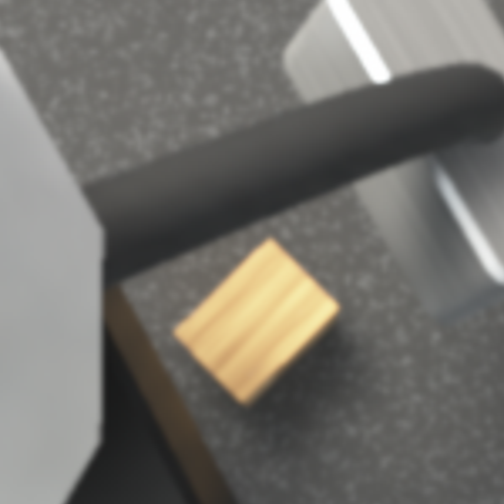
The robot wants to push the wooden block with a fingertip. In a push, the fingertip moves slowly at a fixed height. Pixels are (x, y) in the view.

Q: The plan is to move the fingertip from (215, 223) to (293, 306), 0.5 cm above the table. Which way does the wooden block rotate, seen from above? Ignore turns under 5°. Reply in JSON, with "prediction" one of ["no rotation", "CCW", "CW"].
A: {"prediction": "CW"}
